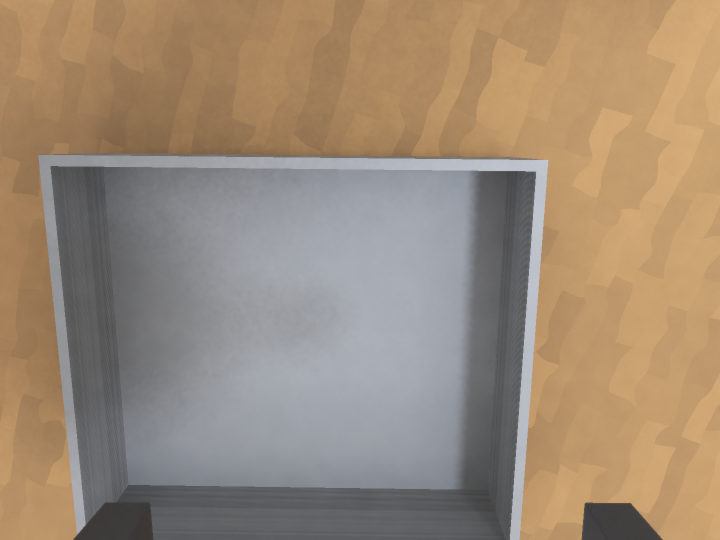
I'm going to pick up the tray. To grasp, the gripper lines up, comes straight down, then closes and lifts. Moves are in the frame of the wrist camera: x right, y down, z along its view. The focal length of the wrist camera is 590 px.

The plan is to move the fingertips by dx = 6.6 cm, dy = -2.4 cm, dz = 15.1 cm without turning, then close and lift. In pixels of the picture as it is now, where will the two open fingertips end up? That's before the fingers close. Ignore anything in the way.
(425, 321) and (604, 321)

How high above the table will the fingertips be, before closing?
1.3 cm

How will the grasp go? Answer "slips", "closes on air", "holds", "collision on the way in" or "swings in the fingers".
holds

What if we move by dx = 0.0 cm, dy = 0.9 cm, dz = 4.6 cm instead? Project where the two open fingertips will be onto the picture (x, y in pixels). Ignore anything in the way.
(214, 481) and (515, 482)

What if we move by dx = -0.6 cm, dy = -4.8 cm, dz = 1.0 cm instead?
(139, 263) and (532, 261)

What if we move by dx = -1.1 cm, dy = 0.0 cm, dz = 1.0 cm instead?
(115, 503) and (508, 504)
